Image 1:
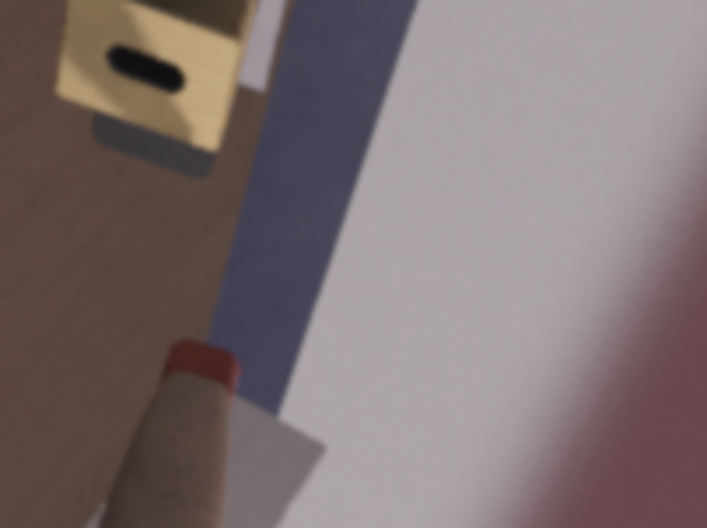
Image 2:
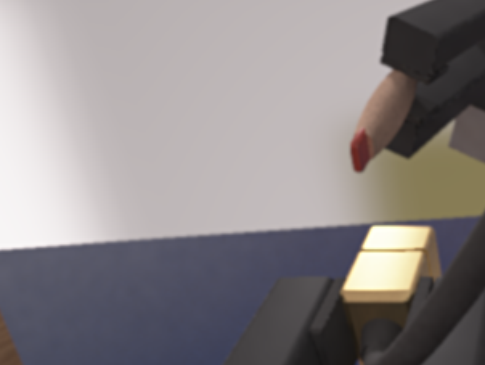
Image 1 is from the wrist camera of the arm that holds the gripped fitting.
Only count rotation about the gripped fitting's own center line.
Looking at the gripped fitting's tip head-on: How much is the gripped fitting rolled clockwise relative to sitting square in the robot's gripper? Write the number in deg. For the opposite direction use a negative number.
-19
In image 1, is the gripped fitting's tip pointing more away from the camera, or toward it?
Away
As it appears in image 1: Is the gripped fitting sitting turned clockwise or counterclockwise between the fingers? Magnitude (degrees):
Clockwise, 19 deg
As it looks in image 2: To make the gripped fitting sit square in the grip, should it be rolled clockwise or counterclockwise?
Clockwise
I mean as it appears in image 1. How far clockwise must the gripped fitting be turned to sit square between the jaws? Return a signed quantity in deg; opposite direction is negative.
-19
